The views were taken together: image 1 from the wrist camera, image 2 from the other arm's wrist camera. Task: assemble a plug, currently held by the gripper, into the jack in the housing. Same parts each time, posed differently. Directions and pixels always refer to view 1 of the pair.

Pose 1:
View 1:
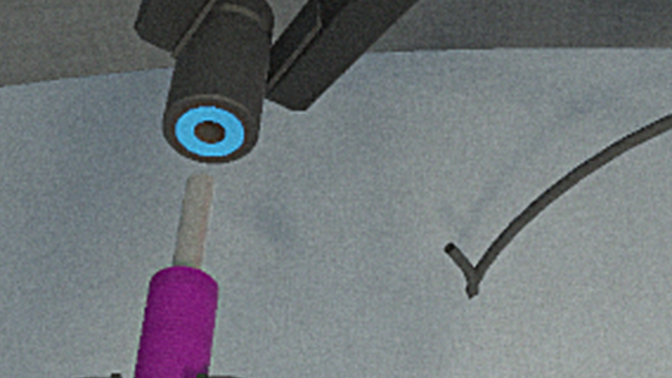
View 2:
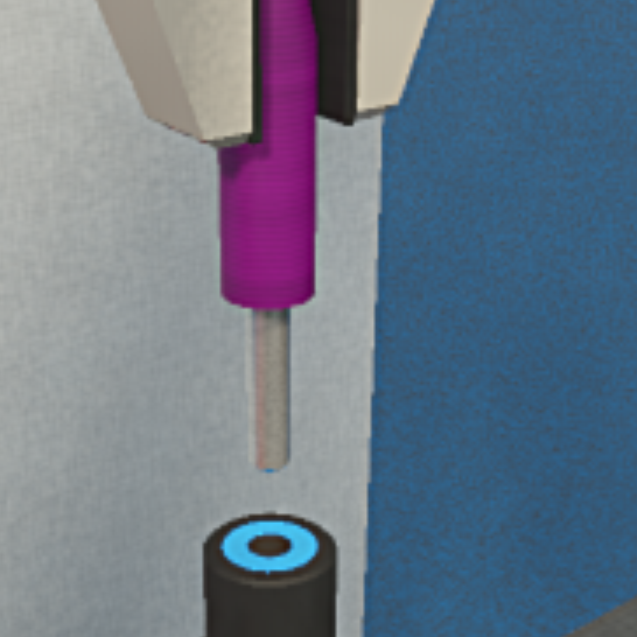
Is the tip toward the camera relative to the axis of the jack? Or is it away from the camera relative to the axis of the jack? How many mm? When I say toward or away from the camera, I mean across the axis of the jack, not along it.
0.0 mm
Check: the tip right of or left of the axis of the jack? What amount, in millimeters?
0.0 mm
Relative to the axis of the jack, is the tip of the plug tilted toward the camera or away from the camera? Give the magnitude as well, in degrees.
0°
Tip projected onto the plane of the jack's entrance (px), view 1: (209, 132)

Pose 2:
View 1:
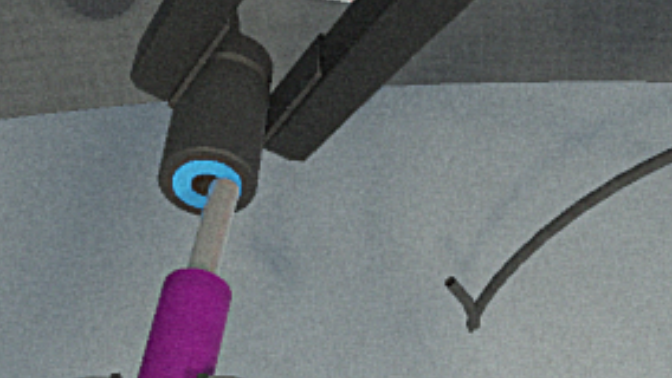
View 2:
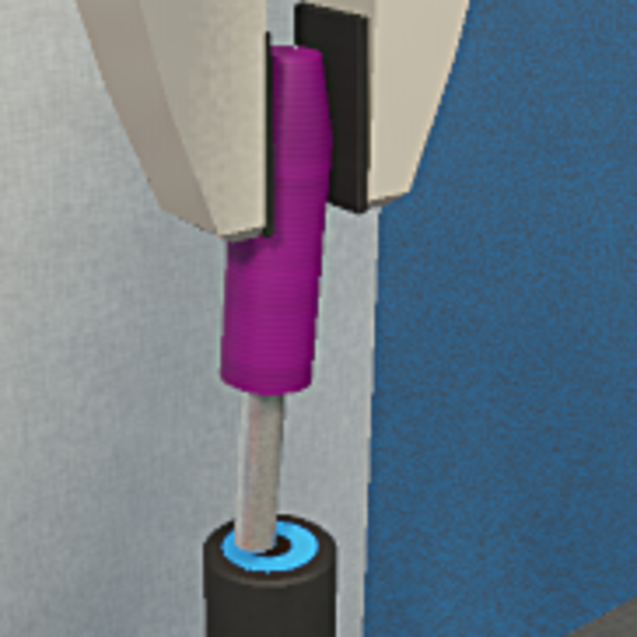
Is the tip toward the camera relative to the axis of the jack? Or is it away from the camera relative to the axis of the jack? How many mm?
2.2 mm toward
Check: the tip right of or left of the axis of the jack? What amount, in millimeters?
2.4 mm right
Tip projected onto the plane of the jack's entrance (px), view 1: (226, 176)

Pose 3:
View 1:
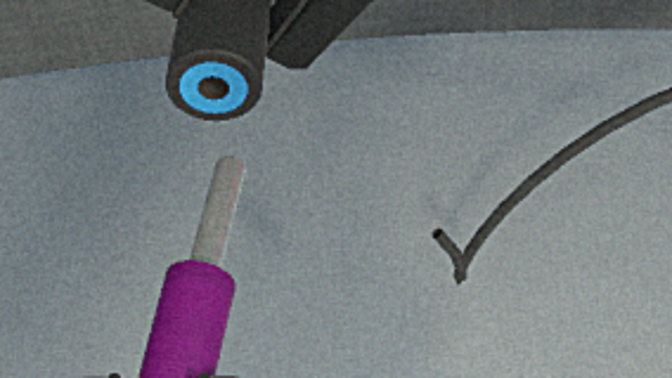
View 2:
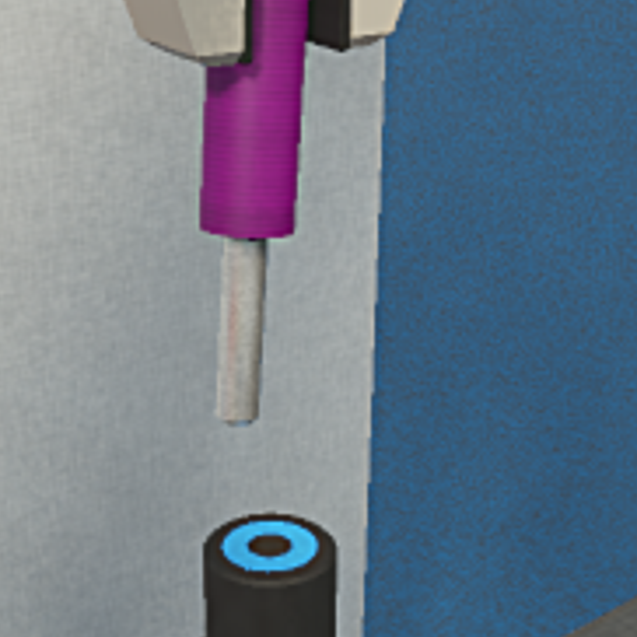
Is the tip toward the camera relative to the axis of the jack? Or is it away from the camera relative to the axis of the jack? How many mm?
1.2 mm toward
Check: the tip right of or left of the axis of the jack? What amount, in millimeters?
3.7 mm right
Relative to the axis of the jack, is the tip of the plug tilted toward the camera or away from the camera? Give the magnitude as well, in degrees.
8° toward
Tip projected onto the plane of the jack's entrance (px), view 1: (241, 84)

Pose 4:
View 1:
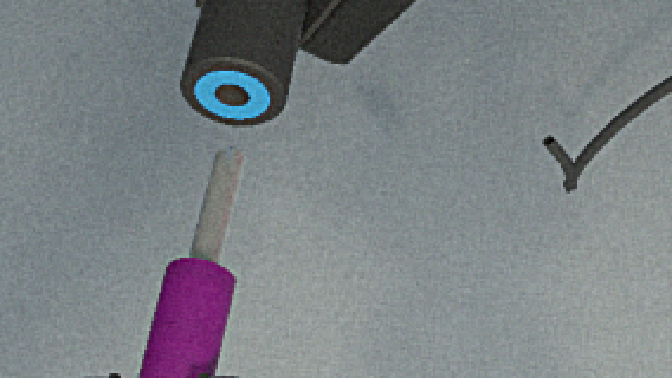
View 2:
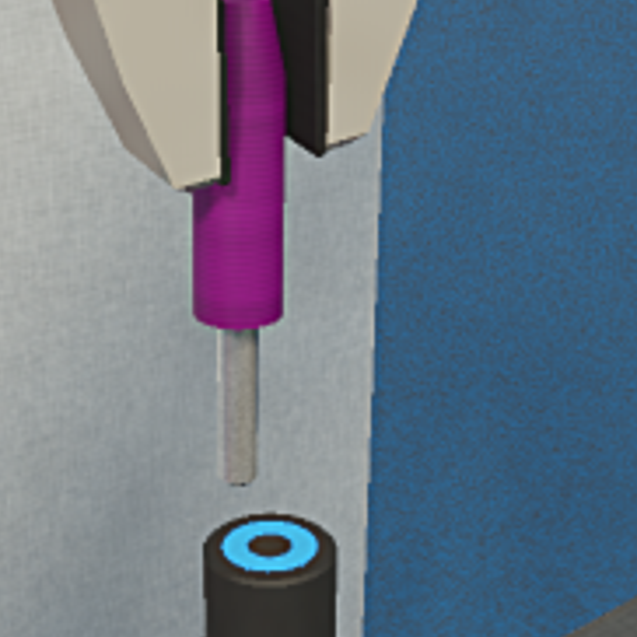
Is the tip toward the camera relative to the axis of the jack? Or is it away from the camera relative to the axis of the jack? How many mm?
5.9 mm away
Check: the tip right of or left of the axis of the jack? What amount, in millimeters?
1.7 mm right
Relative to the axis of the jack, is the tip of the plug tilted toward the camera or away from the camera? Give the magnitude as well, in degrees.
2° toward
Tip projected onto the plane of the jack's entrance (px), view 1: (238, 125)

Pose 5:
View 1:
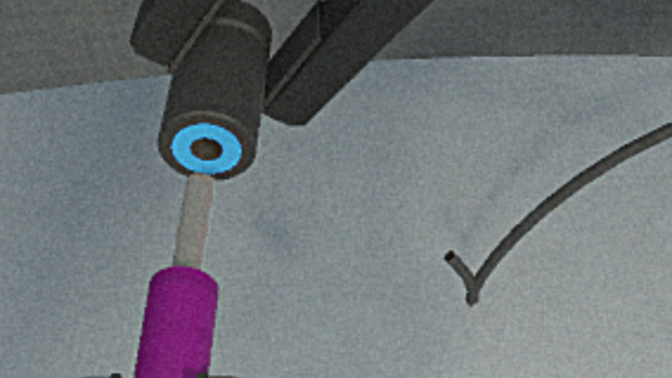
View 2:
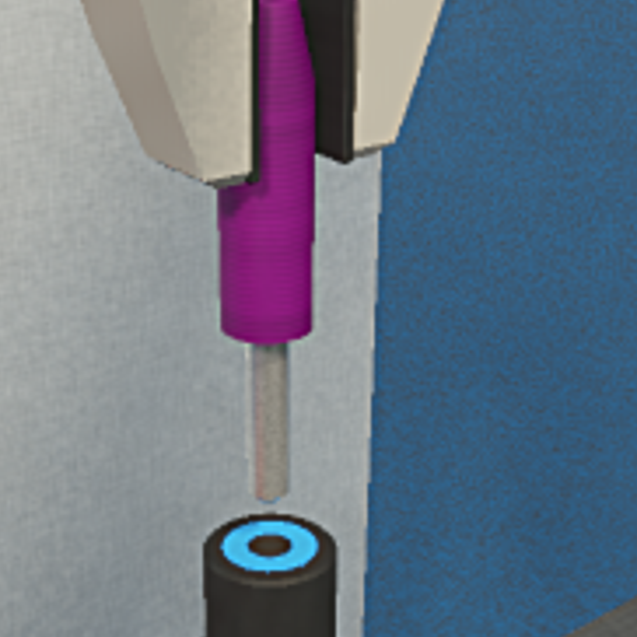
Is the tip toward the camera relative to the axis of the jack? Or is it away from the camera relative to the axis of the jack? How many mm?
0.1 mm away
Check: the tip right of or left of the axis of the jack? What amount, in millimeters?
0.1 mm right
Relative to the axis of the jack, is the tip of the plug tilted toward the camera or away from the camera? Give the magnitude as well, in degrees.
0°
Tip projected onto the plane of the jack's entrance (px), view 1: (206, 149)
